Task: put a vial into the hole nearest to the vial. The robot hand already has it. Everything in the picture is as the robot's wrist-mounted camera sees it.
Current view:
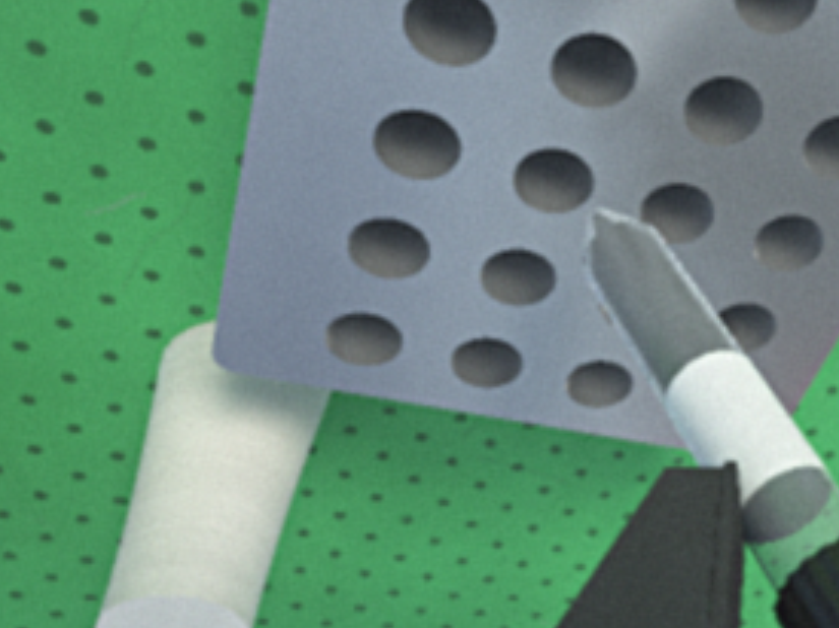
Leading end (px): x=597, y=216
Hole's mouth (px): x=553, y=181
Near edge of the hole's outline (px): x=552, y=147
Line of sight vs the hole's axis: 34 deg
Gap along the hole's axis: 11 mm
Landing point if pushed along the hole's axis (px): x=594, y=165
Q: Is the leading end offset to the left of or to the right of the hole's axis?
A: Right
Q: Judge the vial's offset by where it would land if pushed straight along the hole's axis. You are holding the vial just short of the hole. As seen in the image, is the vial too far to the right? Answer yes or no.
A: Yes
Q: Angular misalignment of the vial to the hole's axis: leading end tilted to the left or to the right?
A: Left
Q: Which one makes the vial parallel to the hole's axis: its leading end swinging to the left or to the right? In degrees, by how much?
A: Right, 18 deg
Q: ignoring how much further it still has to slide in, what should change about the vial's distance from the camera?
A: make it farther
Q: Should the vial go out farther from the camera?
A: Yes
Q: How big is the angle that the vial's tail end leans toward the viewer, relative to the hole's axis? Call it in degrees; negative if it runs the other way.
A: 3
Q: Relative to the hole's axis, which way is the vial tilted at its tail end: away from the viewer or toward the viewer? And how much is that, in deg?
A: Toward, 3 deg
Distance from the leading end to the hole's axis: 6 mm
